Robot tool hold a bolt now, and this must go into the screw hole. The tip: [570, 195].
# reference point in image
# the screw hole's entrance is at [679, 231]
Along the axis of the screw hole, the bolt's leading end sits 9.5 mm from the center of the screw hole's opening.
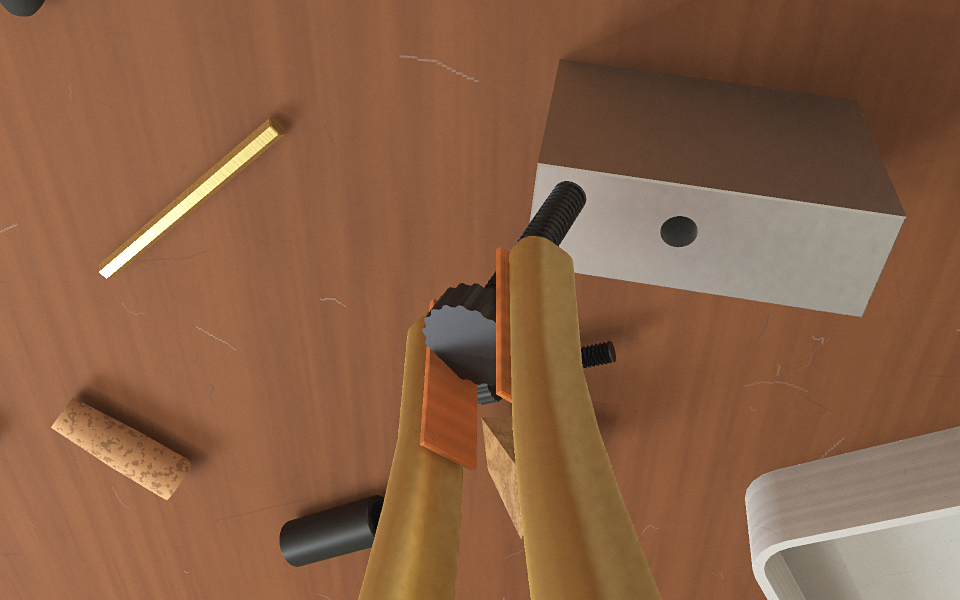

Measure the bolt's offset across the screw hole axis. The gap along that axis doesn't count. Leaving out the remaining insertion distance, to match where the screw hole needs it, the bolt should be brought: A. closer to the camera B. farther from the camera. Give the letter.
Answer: B

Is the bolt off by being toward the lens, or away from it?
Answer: Toward the lens, 11.4 mm.

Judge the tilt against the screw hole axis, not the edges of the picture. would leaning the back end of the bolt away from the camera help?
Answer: no

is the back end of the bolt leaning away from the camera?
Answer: yes

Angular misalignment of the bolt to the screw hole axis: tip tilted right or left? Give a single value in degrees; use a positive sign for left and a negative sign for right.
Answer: -17
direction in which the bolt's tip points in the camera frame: [0.42, -0.61, 0.67]
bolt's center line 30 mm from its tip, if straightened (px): [550, 331]
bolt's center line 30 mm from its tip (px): [478, 333]
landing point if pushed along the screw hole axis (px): [575, 162]
